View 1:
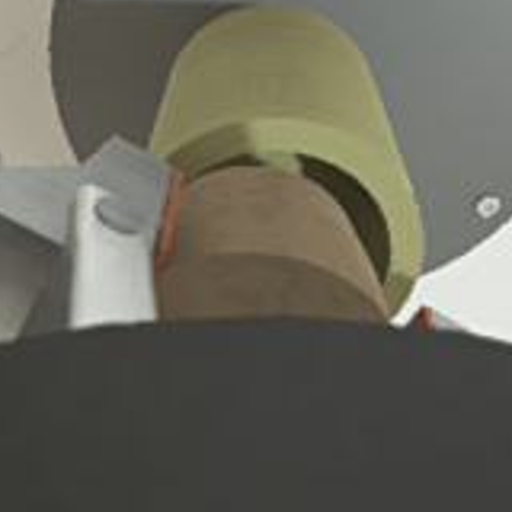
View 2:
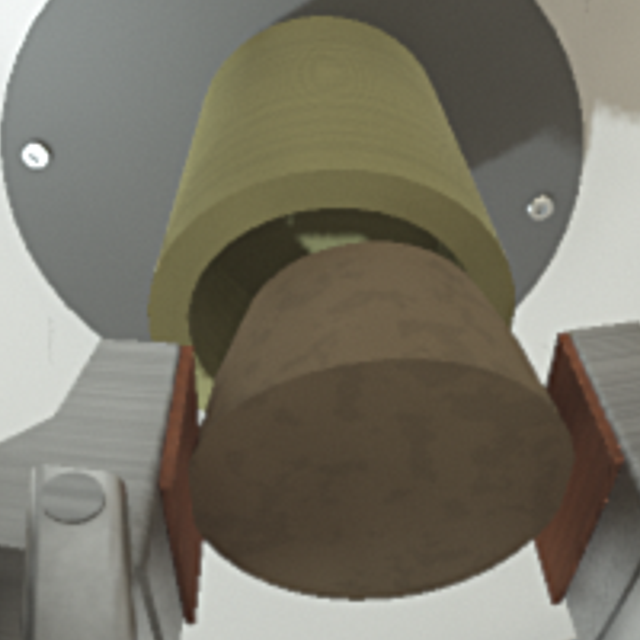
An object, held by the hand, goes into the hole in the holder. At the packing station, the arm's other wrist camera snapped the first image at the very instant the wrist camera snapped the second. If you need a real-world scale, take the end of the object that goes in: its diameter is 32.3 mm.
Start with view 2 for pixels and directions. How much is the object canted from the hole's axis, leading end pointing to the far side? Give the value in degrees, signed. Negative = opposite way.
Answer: 2
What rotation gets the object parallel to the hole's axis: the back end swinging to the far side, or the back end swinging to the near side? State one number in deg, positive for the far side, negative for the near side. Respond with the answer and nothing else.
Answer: 2
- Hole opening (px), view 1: (274, 257)
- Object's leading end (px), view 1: (252, 256)
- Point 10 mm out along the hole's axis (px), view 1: (275, 299)
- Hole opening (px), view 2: (332, 328)
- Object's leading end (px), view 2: (366, 345)
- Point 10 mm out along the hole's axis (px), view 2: (336, 386)
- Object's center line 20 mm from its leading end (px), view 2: (379, 473)
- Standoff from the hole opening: 3 mm
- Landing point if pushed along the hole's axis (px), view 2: (364, 329)
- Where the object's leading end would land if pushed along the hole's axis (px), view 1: (253, 244)
